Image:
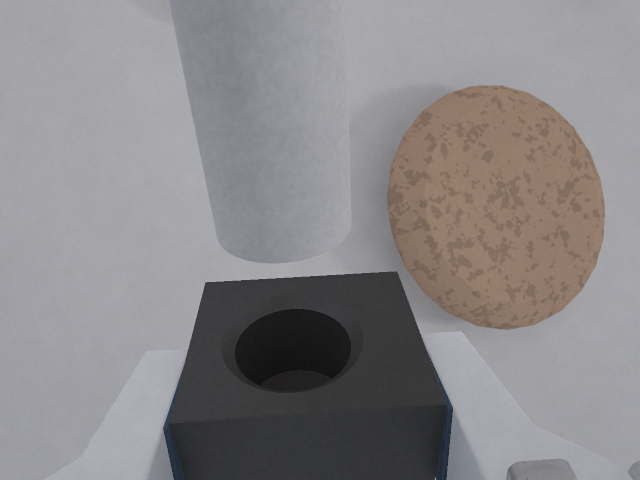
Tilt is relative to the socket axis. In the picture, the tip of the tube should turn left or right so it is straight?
left
